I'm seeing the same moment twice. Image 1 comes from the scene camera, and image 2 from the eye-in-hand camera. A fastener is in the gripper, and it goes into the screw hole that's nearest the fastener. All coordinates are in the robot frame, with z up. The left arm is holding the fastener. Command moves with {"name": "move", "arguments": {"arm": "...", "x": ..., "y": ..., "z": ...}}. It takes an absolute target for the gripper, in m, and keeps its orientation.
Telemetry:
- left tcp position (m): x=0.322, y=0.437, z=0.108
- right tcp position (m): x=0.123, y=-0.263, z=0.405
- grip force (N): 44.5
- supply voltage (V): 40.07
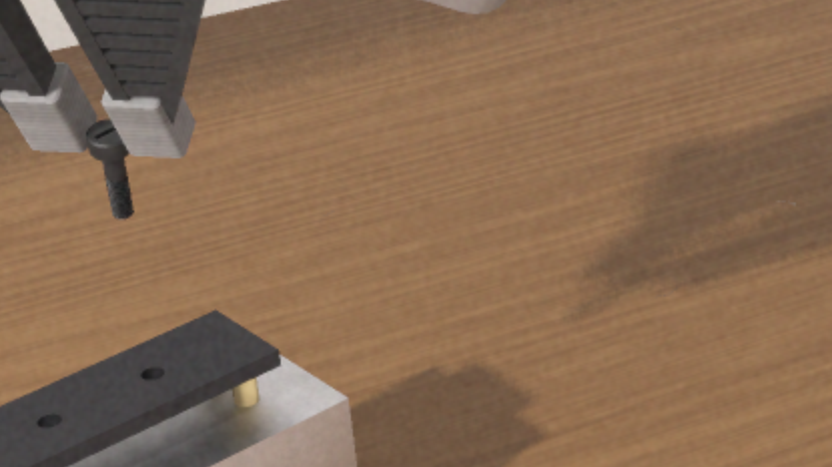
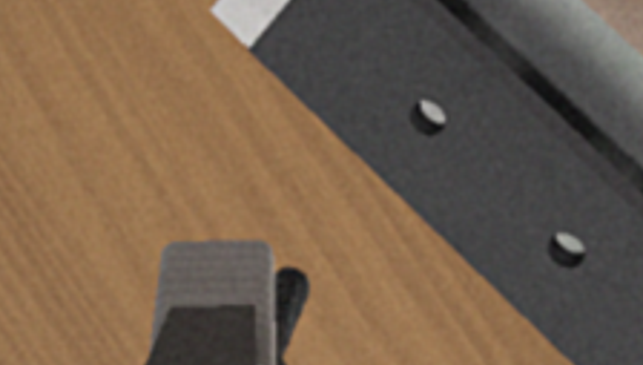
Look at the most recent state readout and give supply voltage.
40.07 V

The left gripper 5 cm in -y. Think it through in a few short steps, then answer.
Now at x=0.322, y=0.437, z=0.108
Move by x=0.000, y=-0.050, z=0.000
x: 0.322 + 0.000 = 0.322
y: 0.437 - 0.050 = 0.387
z: 0.108 + 0.000 = 0.108
So: {"name": "move", "arguments": {"arm": "left", "x": 0.322, "y": 0.387, "z": 0.108}}
